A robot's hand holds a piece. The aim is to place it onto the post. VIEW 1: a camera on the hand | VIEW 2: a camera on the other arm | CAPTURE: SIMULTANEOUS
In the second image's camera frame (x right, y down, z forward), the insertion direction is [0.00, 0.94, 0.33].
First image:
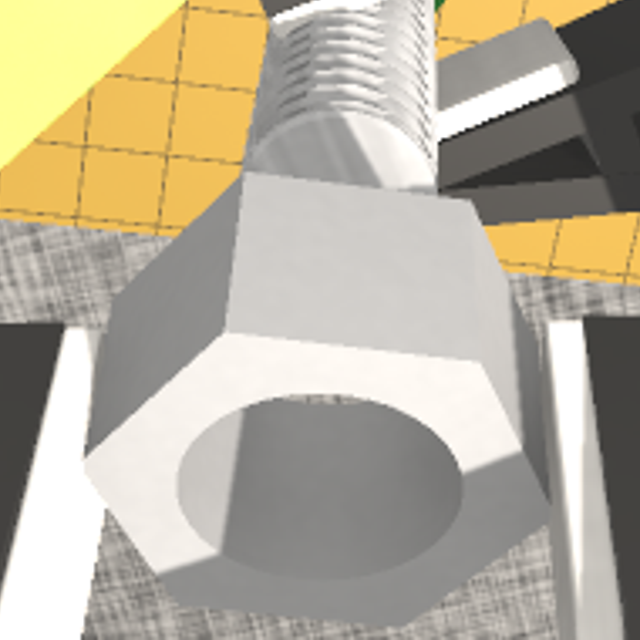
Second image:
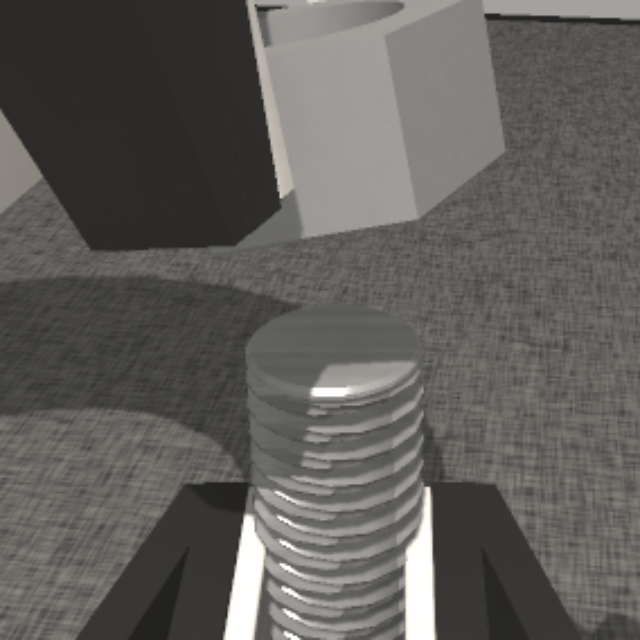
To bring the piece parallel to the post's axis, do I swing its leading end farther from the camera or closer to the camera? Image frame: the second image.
Farther
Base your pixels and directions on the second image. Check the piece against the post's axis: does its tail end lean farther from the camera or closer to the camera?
Farther
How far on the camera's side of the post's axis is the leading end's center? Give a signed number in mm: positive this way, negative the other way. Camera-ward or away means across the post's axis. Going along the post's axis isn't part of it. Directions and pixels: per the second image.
0.0
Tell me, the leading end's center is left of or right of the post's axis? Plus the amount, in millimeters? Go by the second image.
0.0 mm
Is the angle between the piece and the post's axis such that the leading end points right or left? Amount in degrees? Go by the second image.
9.9 deg right
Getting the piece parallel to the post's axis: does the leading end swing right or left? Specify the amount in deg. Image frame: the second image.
9.9 deg left
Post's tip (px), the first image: x=338, y=199
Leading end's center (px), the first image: x=329, y=318
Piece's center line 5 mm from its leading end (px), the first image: x=324, y=415
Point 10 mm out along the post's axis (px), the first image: x=326, y=331
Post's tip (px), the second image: x=333, y=342
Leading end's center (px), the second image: x=328, y=186
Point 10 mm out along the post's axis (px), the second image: x=329, y=170
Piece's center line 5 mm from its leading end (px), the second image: x=309, y=93
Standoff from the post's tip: 9.1 mm
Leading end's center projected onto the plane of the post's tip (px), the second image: x=332, y=343
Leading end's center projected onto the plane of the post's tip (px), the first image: x=339, y=200
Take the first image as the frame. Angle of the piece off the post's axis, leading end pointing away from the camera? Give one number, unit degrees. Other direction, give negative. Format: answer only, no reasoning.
-10.5
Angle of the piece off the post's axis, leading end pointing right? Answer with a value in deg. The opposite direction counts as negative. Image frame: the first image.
-1.5
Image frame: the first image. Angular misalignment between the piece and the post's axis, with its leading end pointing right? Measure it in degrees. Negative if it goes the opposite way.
-1.5
